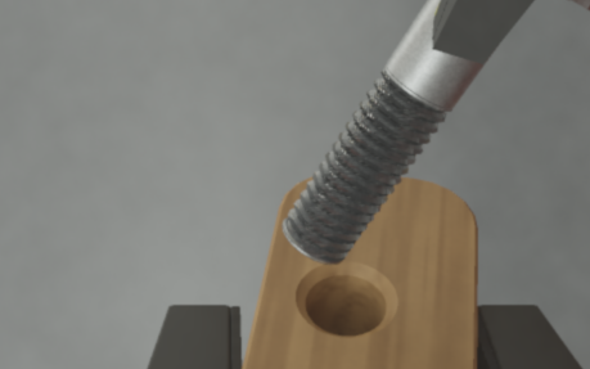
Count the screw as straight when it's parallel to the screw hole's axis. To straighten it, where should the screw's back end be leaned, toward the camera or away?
It should be leaned toward the camera.
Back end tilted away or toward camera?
away
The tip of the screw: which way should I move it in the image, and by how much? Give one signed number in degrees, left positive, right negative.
-27°
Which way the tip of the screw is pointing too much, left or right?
It points too much to the left.
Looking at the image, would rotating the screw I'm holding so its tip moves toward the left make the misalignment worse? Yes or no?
Yes
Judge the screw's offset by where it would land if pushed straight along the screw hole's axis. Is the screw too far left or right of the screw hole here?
left
